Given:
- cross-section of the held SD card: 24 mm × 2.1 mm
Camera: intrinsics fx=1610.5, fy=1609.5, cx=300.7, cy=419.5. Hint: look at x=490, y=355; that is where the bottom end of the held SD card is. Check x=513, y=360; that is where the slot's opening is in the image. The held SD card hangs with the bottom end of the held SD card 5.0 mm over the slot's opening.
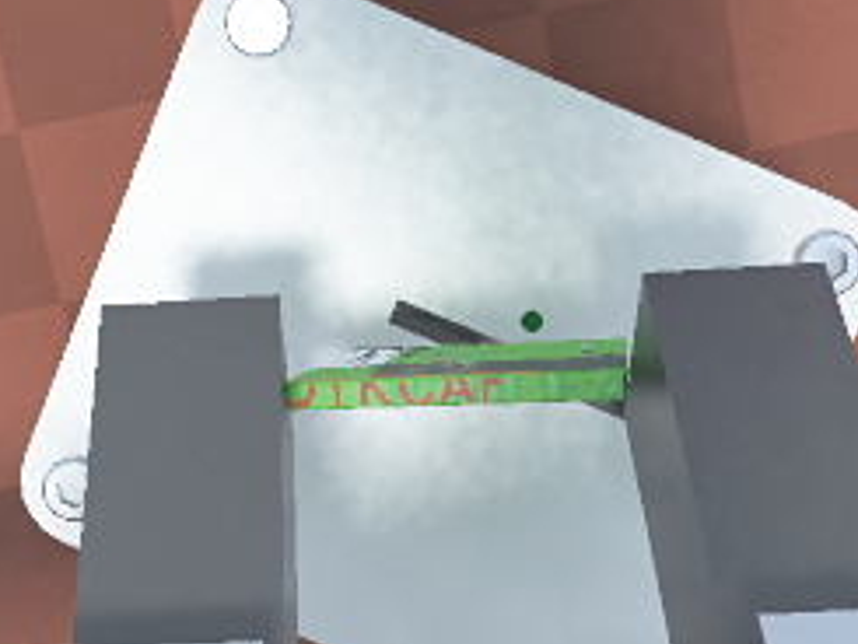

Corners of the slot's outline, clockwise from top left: x=397, y=298, x=639, y=398, x=628, y=421, x=387, y=322
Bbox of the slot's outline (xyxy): [387, 298, 639, 421]
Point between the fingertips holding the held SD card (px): x=458, y=351
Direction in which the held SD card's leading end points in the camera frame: [0.20, -0.12, 0.97]
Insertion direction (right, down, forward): [0.01, -0.19, 0.98]
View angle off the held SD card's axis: 7 deg
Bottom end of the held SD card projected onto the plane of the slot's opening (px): x=484, y=346
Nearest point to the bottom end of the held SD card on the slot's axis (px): x=520, y=369
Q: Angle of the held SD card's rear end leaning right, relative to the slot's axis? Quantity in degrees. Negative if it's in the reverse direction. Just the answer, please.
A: -11
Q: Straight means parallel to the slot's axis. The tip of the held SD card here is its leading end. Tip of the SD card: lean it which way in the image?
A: Left
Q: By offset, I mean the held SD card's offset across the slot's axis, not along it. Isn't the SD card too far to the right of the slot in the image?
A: No
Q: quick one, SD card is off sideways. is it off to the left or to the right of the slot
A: to the left
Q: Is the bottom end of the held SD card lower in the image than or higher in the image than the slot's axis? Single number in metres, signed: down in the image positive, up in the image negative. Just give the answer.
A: -0.001
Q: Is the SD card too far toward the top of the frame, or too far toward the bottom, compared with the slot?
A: Too far toward the top
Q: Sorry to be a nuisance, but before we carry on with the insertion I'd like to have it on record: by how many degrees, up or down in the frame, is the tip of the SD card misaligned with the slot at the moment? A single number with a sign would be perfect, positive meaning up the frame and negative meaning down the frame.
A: -4°
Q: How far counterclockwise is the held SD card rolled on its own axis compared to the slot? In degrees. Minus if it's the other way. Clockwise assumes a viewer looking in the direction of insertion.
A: 26
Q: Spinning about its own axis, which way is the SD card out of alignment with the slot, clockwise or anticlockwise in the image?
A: It's out anticlockwise.
